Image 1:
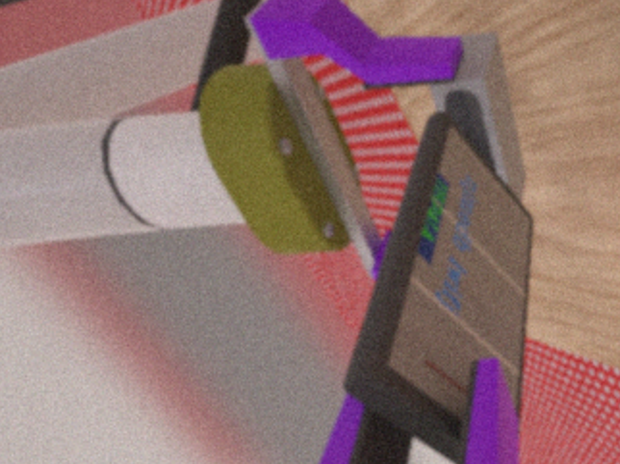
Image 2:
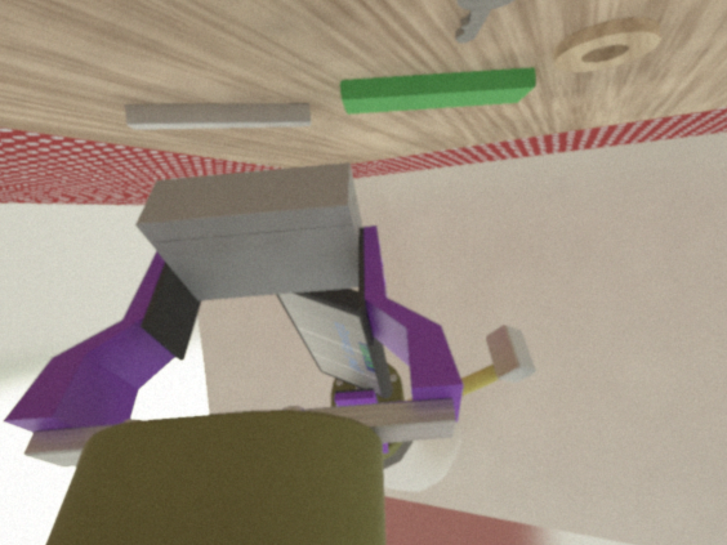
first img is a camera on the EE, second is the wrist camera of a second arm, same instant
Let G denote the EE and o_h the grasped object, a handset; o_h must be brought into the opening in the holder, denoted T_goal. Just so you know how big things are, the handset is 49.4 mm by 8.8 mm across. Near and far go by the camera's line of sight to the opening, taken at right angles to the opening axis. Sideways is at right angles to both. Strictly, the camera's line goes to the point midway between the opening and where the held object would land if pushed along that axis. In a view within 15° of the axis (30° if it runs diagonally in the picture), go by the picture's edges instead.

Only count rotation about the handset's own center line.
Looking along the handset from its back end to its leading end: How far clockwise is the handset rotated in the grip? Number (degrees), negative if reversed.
-26.2
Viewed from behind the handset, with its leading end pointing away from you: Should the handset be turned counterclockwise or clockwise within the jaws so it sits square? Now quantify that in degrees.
26.2° clockwise
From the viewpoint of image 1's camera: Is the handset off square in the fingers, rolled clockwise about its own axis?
no
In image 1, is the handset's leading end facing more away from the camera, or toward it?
away
